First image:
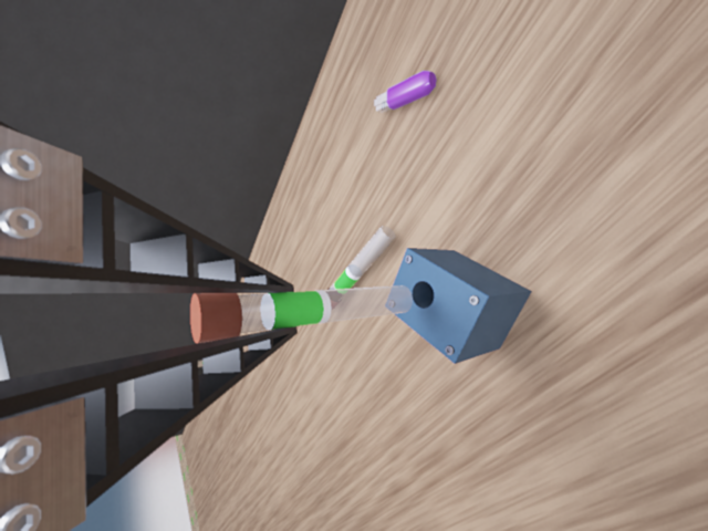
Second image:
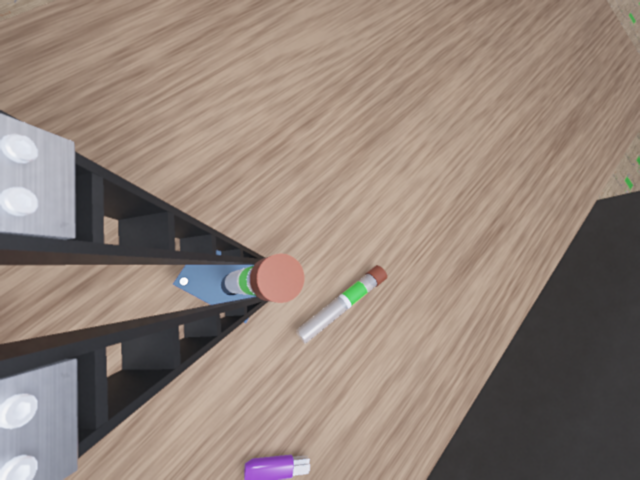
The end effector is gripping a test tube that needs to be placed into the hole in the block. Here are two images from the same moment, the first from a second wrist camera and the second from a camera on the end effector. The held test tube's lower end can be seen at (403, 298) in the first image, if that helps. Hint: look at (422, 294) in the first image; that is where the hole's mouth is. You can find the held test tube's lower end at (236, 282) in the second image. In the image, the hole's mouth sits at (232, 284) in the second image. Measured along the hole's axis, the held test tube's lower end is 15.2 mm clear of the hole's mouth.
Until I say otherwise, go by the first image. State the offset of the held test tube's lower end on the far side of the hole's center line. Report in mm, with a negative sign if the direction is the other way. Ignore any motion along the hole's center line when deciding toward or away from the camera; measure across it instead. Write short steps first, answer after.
Tip at (403, 298), hole at (422, 294)
Gap along the axis ≈ 15.2 mm
Pushed straight in, it lands at (420, 297)
Its miss has a component of 2.2 px further from the camera
Scale that way ≈ 1.36 px/mm
Offset = 2.2 / 1.36 = 1.6 mm
So: 1.6
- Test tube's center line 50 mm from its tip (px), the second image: (250, 280)
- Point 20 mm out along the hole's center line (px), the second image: (234, 284)
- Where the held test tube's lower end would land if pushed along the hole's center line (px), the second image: (234, 282)
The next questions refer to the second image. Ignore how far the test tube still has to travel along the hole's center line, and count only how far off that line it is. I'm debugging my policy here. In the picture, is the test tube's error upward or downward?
Upward
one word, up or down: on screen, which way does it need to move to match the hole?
down
